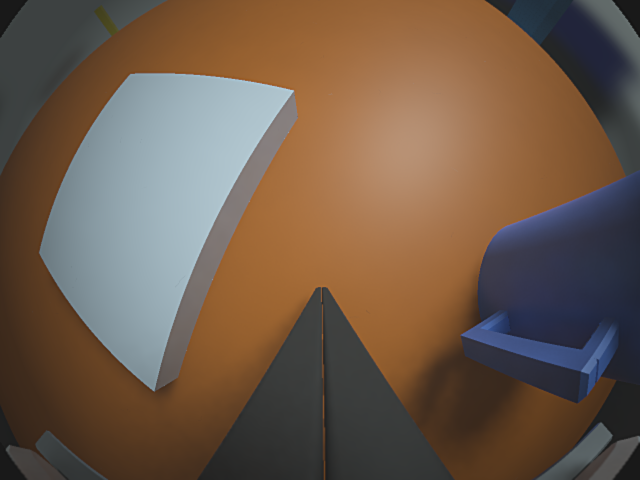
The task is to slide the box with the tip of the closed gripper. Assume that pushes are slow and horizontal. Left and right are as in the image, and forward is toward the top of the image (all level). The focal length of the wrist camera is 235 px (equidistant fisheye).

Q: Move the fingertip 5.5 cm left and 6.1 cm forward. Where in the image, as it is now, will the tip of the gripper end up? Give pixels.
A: (222, 174)

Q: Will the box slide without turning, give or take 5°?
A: No.
